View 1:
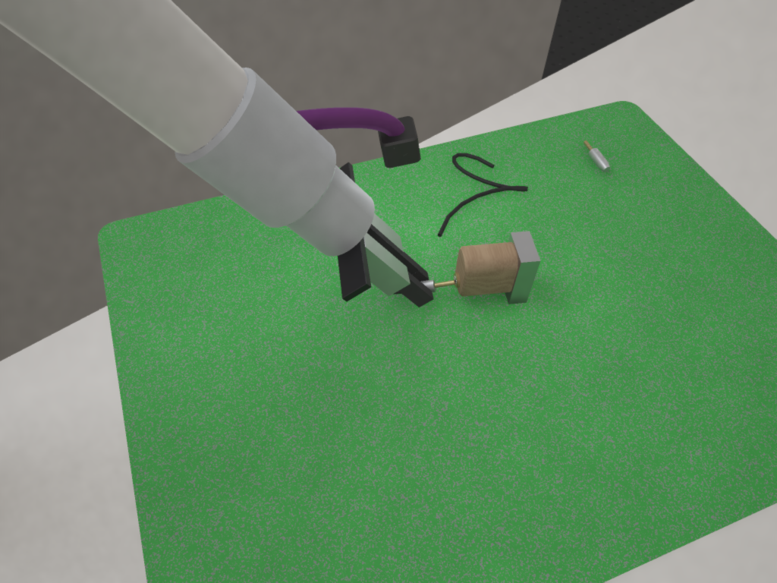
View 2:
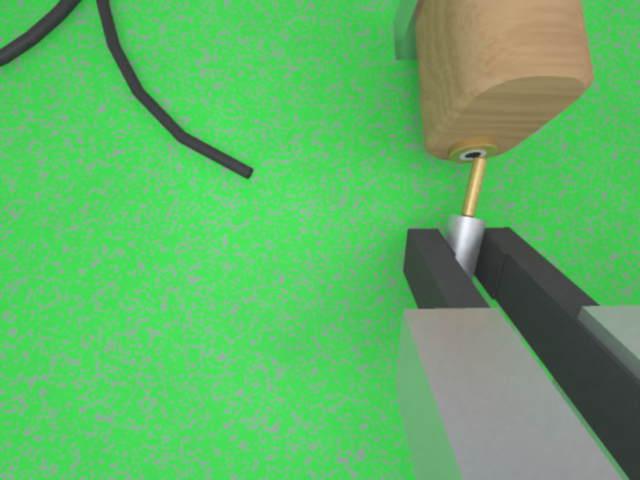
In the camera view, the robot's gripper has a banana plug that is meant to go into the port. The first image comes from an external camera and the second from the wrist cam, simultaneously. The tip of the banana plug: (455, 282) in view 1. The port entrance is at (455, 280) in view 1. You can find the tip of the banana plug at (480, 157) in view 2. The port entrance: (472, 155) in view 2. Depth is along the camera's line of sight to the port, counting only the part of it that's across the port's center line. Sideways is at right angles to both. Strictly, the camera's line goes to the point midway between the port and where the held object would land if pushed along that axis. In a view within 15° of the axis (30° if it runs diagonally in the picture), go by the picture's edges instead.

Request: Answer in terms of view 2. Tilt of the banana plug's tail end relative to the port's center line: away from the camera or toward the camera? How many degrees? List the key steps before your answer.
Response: If it were straight, the banana plug would be seen about 69° from end-on
It's seen about 82° from end-on
Its tail end leans 82 - 69 = 13° away from the camera, so its tip points toward the camera
So: away, 13°
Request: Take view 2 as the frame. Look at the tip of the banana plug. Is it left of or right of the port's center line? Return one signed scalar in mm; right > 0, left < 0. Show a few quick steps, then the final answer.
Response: Tip at (480, 157), port at (472, 155)
Gap along the axis ≈ 0.7 mm
Pushed straight in, it lands at (480, 155)
Its miss has a component of 7.6 px right
Scale that way ≈ 3.72 px/mm
Offset = 7.6 / 3.72 = 2.0 mm
So: 2.0
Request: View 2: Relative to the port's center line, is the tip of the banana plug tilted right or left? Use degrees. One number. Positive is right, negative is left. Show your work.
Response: Tip at (480, 157)
30 mm back along its center line: (458, 255)
If it were straight, that would be at (491, 257)
The difference has a component of 32.9 px left
At about 3.68 px/mm, that's 32.9 / 3.68 = 8.9 mm
Its tail end leans asin(8.9 / 30) = 17° that way, so its tip points right
So: 17
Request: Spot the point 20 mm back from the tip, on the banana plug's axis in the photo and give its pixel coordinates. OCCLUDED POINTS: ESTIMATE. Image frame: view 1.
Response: (432, 286)
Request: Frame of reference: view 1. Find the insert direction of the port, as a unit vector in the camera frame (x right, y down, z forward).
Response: [0.99, -0.09, 0.10]
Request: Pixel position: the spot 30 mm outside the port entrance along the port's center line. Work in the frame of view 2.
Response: (482, 255)
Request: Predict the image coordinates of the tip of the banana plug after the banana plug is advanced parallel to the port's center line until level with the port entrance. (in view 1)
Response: (455, 282)
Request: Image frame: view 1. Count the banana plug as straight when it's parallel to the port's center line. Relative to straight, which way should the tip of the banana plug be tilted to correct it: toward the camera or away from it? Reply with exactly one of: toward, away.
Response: away
